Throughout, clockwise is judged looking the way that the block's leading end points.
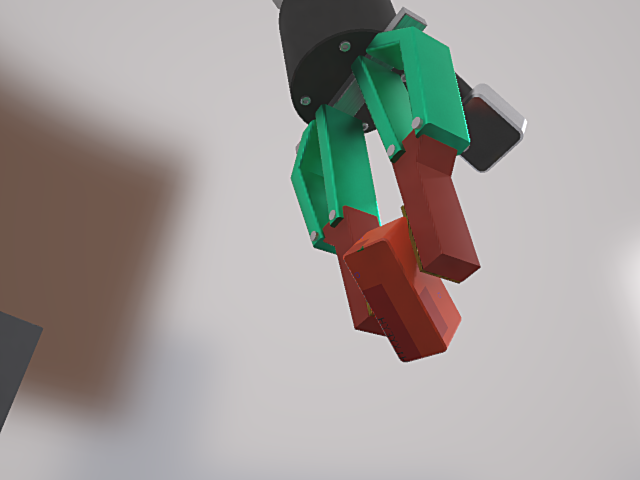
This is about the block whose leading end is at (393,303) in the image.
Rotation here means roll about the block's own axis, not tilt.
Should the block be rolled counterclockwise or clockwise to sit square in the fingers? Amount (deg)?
Clockwise, 19°

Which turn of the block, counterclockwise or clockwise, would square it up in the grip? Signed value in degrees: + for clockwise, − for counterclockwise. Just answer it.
19
